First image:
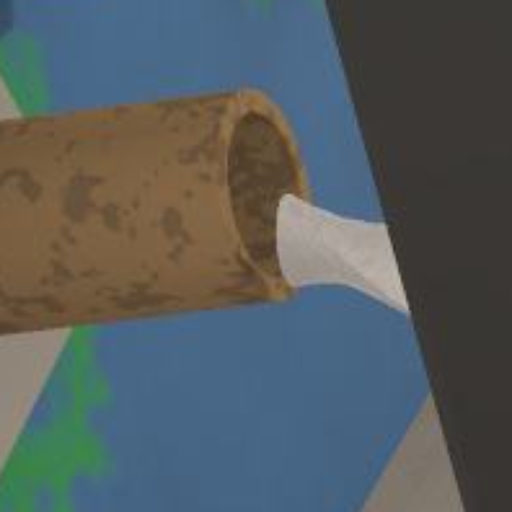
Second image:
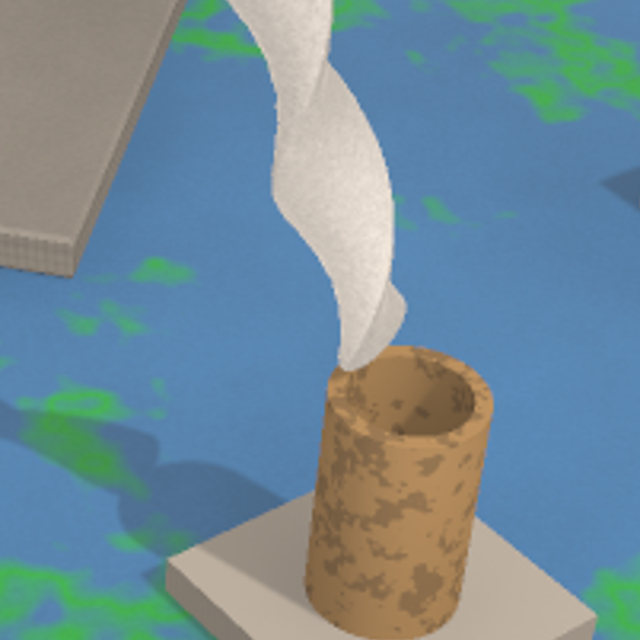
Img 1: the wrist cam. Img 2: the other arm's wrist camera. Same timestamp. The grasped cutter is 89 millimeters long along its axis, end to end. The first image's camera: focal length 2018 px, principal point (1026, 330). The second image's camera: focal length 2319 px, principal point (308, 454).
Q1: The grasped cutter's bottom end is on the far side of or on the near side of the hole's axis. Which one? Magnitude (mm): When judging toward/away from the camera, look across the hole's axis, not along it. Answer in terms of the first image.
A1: 5.2 mm to the near side
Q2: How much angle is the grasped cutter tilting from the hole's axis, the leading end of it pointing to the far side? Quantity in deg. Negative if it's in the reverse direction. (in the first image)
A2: -7.1
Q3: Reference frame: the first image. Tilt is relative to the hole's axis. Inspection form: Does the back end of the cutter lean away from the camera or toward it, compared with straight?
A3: The back end leans 7.1° away from the camera.
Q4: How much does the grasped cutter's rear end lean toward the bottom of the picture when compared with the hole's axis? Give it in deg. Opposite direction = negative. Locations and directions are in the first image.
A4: 18.3
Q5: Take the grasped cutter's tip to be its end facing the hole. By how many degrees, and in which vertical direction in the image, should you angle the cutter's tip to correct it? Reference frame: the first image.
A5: 18.3° down
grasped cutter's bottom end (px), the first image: (290, 240)
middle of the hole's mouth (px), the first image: (266, 195)
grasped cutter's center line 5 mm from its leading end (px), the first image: (360, 254)
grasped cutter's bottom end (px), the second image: (372, 332)
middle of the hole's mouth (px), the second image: (410, 395)
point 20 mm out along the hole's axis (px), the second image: (436, 218)
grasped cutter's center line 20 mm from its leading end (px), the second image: (327, 176)
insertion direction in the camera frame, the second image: [-0.09, 0.77, 0.63]
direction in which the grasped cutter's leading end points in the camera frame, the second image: [0.22, 0.66, 0.72]
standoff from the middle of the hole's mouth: 3.5 mm
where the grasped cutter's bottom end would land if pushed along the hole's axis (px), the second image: (368, 361)
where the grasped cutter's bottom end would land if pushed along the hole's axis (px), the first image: (244, 246)
